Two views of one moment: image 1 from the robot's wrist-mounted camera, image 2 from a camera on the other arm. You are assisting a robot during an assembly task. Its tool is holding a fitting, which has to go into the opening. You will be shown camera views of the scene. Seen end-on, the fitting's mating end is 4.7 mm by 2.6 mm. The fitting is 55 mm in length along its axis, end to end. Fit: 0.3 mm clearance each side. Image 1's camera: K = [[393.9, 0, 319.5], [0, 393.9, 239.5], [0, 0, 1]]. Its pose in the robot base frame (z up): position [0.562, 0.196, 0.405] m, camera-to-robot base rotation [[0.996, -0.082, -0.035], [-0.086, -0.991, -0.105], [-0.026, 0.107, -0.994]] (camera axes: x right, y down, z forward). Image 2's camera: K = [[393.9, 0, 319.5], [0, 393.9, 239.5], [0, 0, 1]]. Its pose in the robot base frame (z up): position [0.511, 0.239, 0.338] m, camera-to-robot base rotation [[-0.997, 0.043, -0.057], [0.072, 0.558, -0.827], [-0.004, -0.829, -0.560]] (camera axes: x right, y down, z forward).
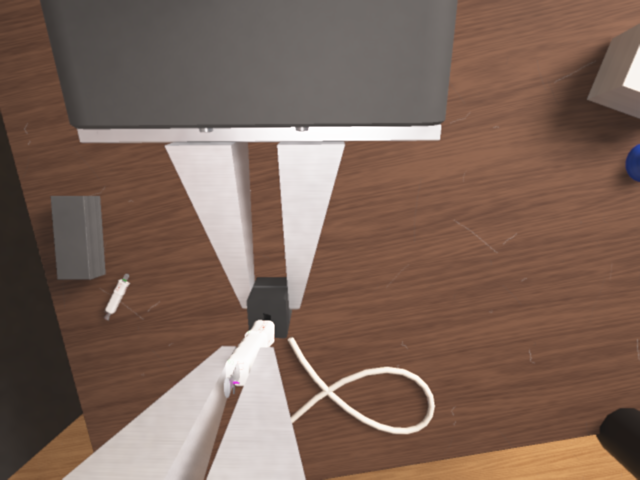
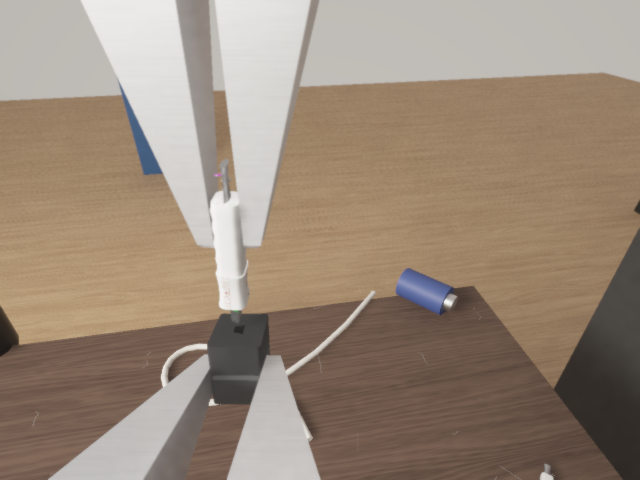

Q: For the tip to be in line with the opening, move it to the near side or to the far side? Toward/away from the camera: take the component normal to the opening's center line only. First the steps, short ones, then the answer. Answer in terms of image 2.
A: Image 2: tip at [236, 320], opening at [239, 329]
Image 1: tip at [269, 324], opening at [267, 318]
Let g be the gap along the axis, d the offset away from image 2's camera, and s the offset to the right in image 2
s ≈ -0.6 mm
In image 2 it looks 2.7 mm out along the axis: 0.84 g + 0.55 d = 2.7
In image 1 it looks 1.5 mm across the axis (right is positive): 0.53 d - 0.85 s = 1.5
Solving: g = 2.0 mm, d = 1.9 mm
Answer: near side
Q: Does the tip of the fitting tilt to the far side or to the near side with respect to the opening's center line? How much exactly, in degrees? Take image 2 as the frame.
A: far side, 13 degrees
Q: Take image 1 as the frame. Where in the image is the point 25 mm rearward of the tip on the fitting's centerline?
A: [254, 347]
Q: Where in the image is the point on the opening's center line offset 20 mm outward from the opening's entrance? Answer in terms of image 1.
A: [258, 346]
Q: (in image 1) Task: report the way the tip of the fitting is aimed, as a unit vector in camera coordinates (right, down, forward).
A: [0.09, -0.11, 0.99]
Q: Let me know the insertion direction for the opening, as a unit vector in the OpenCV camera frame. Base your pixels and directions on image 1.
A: [0.03, -0.32, 0.95]
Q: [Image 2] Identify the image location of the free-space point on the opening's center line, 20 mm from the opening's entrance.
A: [234, 273]
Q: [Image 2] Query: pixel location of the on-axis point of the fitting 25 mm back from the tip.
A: [231, 259]
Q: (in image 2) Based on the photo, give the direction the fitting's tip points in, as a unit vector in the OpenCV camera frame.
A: [-0.06, 0.83, 0.56]
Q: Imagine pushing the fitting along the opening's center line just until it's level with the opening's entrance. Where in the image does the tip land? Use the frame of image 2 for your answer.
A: [237, 326]
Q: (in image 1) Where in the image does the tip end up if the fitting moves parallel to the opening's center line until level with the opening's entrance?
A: [269, 322]
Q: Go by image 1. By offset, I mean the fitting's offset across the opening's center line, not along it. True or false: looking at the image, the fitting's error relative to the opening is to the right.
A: True
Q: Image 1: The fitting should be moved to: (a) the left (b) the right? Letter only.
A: a
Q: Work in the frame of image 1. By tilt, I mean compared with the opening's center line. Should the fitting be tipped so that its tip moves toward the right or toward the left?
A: Its tip should move toward the left.
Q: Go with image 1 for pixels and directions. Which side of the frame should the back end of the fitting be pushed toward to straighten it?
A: Right
